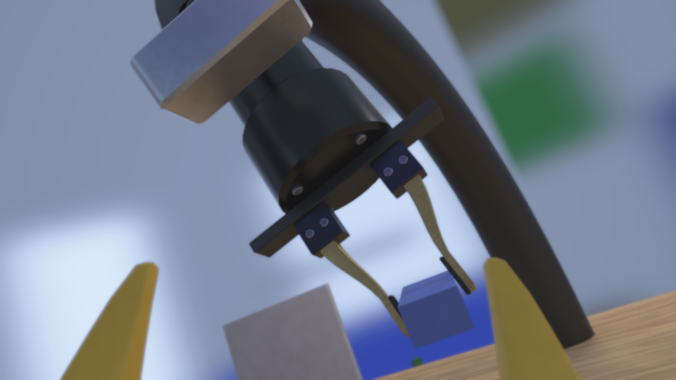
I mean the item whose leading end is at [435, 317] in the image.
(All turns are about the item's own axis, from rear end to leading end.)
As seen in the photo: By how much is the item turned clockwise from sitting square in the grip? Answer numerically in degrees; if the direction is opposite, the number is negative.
16.1
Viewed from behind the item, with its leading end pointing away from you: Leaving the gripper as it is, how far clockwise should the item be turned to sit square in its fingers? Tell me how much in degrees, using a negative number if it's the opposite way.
16.1
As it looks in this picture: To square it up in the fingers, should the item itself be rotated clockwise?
no
